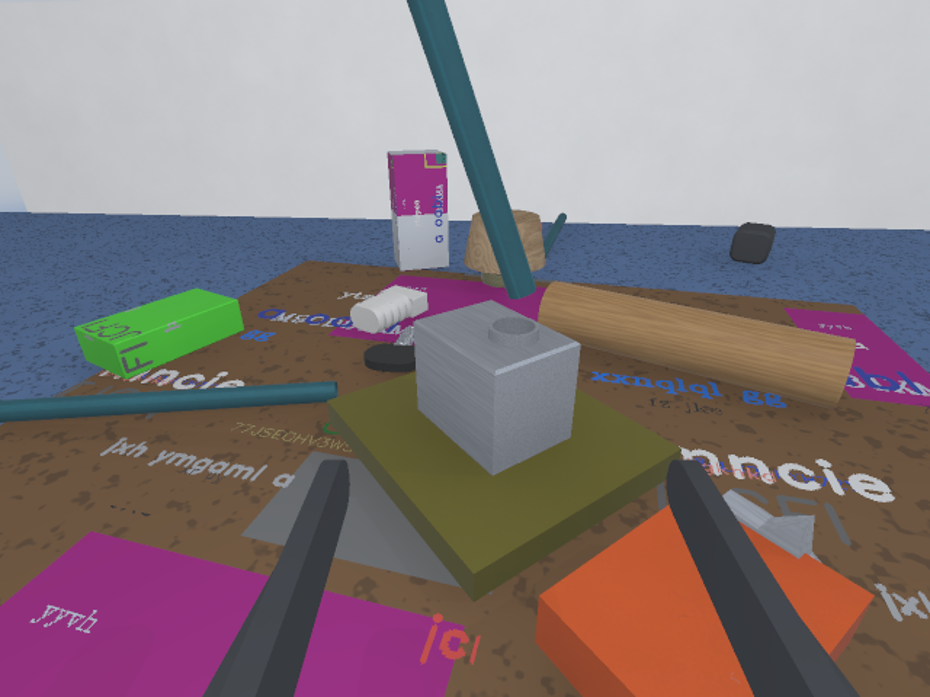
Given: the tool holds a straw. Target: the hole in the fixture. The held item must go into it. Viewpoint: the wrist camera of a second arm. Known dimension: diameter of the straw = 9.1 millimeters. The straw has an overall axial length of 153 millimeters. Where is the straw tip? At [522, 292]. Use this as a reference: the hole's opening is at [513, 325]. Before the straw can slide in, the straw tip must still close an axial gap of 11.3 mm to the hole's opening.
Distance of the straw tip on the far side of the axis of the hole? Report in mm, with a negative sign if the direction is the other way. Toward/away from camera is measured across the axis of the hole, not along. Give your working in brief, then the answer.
Lower end at [522, 292], hole at [513, 325]
Gap along the axis ≈ 11.3 mm
Pushed straight in, it lands at [521, 325]
Its miss has a component of 0.6 px away from the camera
Scale that way ≈ 1.25 px/mm
Offset = 0.6 / 1.25 = 0.5 mm
So: 0.5
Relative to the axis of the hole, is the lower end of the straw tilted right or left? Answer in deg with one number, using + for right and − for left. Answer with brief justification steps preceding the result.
Lower end at [522, 292]
50 mm back along its center line: [469, 131]
If it were straight, that would be at [531, 119]
The difference has a component of 61.8 px left
At about 3.63 px/mm, that's 61.8 / 3.63 = 17.0 mm
Its top leans asin(17.0 / 50) = 20° that way, so its lower end points right
So: 20
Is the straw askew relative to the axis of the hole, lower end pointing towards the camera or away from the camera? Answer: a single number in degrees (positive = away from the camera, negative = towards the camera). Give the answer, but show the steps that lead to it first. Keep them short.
If it were straight, the straw would be seen about 70° from end-on
It's seen about 71° from end-on
Its top leans 71 - 70 = 1° away from the camera, so its lower end points towards the camera
So: -1
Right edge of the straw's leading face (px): [536, 288]
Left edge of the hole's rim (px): [492, 324]
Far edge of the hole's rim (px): [514, 317]
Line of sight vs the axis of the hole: 66°
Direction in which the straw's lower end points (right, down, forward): [0.34, 0.86, 0.39]
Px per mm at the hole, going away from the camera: 1.2
